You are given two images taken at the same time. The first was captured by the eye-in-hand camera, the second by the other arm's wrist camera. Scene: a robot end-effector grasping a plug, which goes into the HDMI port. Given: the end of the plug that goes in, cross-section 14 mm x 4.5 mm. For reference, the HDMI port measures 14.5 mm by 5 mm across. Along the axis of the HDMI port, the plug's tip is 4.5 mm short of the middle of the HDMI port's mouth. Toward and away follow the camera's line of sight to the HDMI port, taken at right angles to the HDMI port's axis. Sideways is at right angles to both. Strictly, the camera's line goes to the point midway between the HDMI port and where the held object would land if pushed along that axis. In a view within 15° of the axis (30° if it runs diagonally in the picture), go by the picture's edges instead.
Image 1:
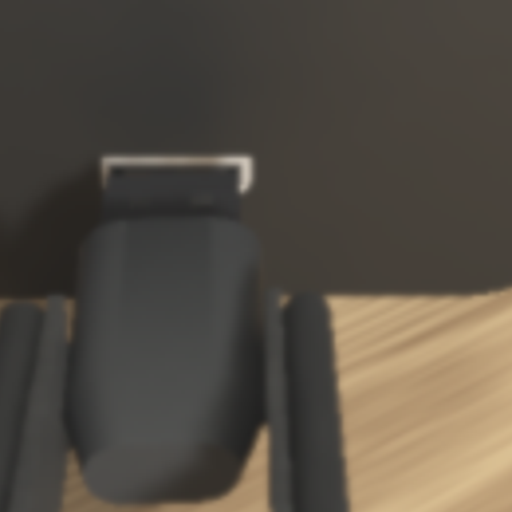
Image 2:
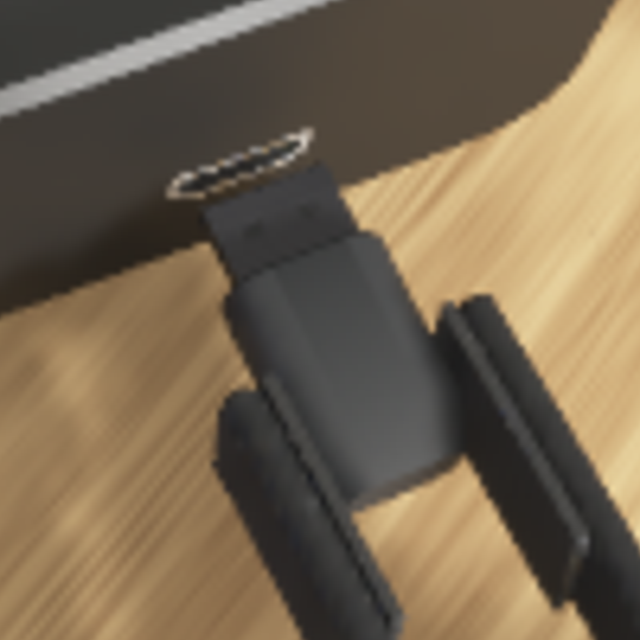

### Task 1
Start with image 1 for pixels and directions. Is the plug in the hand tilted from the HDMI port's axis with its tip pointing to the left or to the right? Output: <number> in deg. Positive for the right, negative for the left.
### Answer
0

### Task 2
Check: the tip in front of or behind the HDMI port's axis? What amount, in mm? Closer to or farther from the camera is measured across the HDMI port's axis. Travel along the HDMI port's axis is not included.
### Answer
In front, 3.2 mm

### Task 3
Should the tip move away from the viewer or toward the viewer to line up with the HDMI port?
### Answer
Away
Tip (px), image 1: x=173, y=188
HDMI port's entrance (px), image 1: x=175, y=180
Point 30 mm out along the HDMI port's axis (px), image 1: x=167, y=417
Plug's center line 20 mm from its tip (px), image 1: x=167, y=343
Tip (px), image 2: x=260, y=193
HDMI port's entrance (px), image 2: x=237, y=168
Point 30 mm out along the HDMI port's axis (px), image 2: x=363, y=423
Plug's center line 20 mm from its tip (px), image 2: x=345, y=363
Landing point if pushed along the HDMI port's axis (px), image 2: x=241, y=155
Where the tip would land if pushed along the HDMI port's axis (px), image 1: x=174, y=157

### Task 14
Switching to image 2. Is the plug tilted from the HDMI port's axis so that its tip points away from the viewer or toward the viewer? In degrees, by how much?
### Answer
0°
